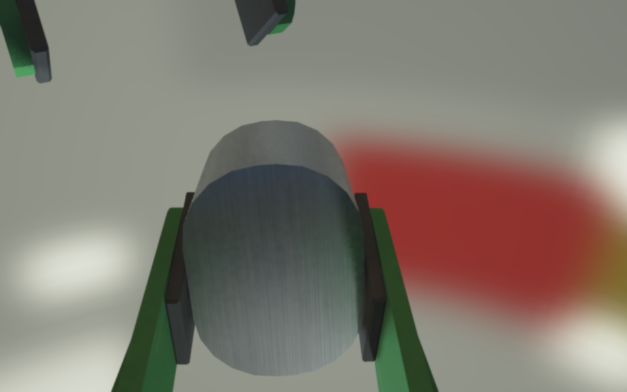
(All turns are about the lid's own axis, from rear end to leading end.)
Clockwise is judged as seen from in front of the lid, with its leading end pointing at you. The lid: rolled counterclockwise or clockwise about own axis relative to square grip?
Clockwise

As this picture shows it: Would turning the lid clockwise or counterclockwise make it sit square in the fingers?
Clockwise
